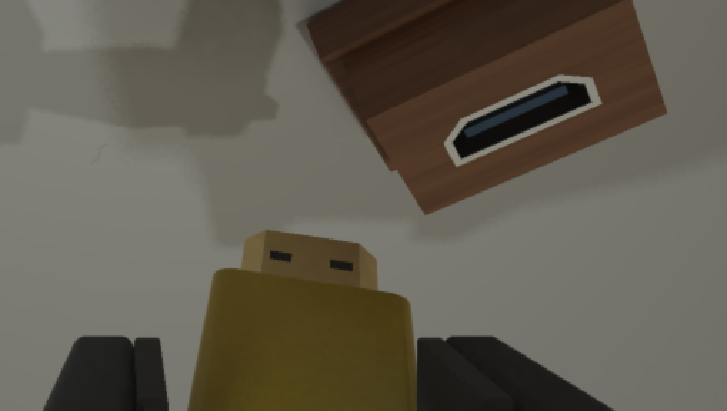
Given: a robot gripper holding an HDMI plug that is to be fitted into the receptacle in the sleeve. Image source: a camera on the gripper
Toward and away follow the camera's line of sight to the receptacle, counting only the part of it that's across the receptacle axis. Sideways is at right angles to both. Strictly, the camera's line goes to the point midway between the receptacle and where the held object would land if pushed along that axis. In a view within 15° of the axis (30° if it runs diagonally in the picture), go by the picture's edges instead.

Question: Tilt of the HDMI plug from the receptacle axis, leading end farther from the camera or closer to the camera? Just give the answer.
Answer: Farther
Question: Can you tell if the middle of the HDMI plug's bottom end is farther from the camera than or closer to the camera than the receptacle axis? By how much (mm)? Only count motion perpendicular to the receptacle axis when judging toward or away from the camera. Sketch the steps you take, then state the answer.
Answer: Leading end at (309, 251), receptacle at (518, 116)
Gap along the axis ≈ 7.0 mm
Pushed straight in, it lands at (296, 203)
Its miss has a component of 3.2 px farther from the camera
Scale that way ≈ 6.1 px/mm
Offset = 3.2 / 6.1 = 0.5 mm
Answer: 0.5 mm farther
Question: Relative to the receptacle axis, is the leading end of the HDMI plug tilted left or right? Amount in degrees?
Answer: 9 degrees right
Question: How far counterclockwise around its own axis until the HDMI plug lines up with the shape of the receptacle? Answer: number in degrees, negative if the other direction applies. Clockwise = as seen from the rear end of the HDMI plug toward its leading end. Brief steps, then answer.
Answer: Across its leading end, its midline runs from (245, 241) to (375, 260)
Matched to the receptacle, that would run from (252, 269) to (370, 232)
So it's rolled about 32° clockwise
Answer: 32
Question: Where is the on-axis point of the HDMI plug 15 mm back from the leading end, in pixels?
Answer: (304, 354)
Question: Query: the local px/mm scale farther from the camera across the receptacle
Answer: 6.3
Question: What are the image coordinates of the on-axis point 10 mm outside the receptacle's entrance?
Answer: (559, 184)
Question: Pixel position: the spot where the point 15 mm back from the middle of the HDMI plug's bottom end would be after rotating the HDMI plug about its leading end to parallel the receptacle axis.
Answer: (344, 374)
